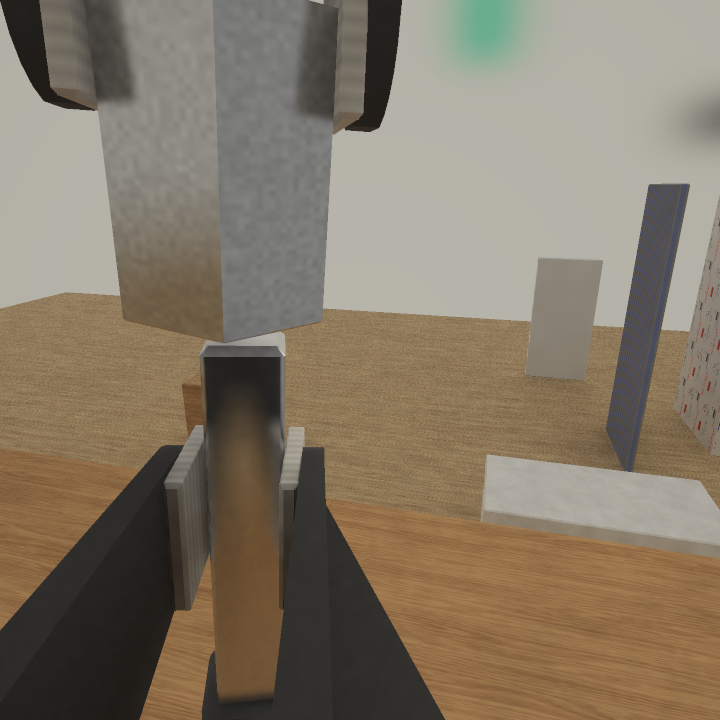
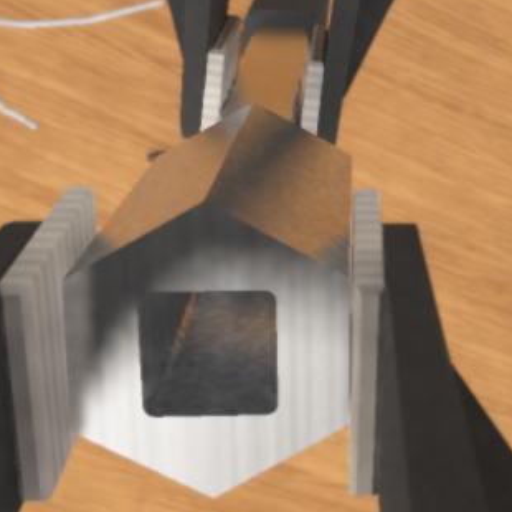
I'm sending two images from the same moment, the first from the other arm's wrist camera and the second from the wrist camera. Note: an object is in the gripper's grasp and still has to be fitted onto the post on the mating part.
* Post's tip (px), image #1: (245, 336)
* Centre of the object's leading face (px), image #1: (229, 304)
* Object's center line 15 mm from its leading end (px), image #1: (225, 166)
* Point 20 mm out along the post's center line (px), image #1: (241, 156)
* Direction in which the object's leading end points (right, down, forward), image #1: [-0.09, 0.90, 0.42]
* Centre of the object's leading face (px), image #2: (256, 207)
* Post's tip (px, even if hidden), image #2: (244, 192)
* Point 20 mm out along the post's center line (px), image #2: (217, 294)
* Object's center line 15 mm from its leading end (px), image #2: (236, 269)
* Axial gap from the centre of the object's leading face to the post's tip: 3.9 mm
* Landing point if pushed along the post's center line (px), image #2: (260, 191)
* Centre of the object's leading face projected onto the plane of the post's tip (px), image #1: (230, 336)
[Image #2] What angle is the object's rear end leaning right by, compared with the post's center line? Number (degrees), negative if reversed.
-2
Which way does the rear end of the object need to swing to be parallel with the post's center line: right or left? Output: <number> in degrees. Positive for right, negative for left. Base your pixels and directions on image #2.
+2
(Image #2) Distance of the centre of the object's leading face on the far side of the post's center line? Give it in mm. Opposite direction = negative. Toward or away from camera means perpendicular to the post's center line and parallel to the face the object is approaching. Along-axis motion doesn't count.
-0.6
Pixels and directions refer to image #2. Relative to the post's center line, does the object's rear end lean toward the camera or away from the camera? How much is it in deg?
Toward, 6°
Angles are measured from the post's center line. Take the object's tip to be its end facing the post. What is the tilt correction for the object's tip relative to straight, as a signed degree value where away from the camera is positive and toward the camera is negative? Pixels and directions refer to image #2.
-6°
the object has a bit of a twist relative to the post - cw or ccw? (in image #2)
ccw
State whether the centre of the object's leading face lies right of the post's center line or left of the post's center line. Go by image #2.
Right
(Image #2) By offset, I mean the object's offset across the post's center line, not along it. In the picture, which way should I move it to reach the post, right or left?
left
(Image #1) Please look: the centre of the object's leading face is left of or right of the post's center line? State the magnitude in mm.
Left, 1.7 mm
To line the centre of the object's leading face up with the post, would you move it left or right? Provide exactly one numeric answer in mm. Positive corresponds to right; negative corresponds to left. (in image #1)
+1.7
